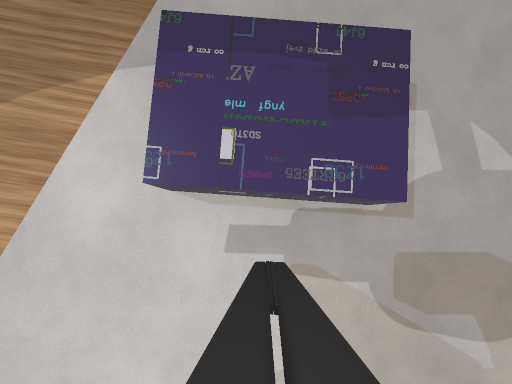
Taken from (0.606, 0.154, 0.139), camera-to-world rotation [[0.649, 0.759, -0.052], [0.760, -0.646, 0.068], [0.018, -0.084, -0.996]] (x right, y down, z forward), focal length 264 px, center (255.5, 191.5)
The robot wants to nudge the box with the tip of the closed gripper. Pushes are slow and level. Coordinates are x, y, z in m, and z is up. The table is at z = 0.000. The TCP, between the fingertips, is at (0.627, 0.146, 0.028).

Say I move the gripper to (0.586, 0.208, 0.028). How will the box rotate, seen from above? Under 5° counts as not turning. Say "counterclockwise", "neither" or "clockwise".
counterclockwise

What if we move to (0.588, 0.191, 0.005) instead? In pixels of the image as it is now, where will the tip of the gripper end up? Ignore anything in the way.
(283, 141)

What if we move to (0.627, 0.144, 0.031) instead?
(264, 271)

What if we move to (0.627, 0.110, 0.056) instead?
(184, 363)
